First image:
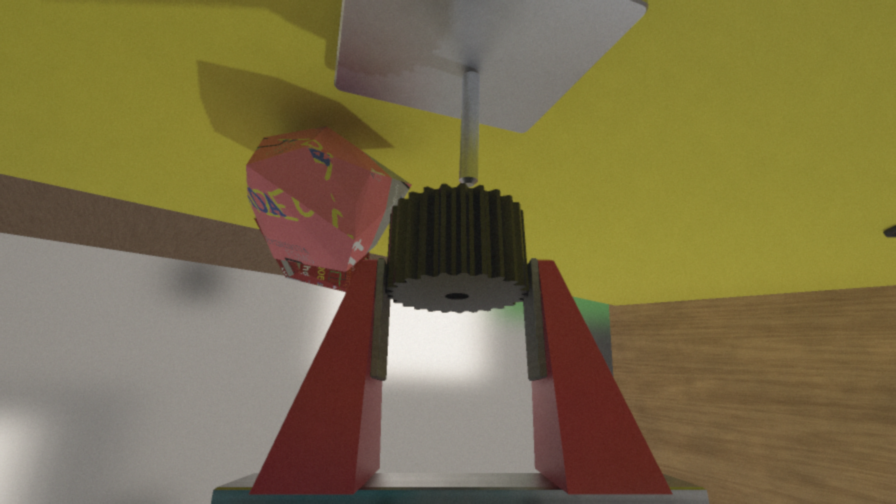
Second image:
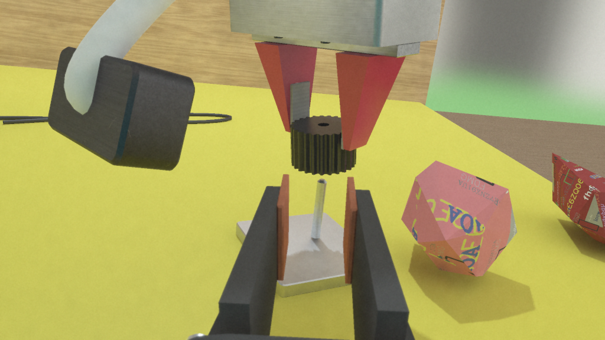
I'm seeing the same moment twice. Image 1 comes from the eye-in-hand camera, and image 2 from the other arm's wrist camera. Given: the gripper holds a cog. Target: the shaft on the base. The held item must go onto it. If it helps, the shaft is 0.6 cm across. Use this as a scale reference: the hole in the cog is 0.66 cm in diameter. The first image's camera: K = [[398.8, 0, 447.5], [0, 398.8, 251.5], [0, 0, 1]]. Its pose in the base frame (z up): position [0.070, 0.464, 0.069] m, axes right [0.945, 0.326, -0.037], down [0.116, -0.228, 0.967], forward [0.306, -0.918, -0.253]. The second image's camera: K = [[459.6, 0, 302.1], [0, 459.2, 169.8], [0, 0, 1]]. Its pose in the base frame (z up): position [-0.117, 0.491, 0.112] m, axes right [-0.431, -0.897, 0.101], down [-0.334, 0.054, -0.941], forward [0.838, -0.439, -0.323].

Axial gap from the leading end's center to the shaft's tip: 12.8 mm
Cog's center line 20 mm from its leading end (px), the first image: (456, 284)
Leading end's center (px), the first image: (456, 218)
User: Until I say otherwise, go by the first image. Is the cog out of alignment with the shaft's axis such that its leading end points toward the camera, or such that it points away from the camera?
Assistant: Away
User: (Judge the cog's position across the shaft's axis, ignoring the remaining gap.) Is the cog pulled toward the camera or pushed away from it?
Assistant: pulled
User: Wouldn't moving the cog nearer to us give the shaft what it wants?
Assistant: No
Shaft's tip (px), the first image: (468, 185)
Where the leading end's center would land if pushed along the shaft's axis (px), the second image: (321, 182)
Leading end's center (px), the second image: (323, 162)
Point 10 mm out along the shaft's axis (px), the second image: (324, 164)
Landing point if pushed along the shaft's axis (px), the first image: (457, 178)
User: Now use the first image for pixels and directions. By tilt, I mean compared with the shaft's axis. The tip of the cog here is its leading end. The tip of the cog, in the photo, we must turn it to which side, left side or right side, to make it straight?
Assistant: right
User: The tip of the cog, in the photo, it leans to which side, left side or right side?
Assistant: left
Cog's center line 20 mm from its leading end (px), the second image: (323, 130)
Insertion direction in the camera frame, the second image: [-0.10, 0.94, 0.32]
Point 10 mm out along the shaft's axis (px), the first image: (467, 215)
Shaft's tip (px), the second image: (322, 179)
